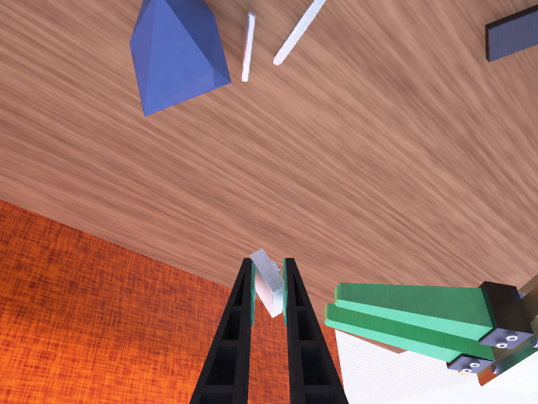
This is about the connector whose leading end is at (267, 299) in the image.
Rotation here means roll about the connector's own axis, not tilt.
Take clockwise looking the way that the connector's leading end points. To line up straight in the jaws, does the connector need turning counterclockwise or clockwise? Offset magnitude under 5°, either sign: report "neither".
clockwise
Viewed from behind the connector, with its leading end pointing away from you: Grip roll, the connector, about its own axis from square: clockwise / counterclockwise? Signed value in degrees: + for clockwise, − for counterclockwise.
-30.6
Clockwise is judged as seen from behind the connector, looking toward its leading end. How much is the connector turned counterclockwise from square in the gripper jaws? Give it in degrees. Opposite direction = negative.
+30.6
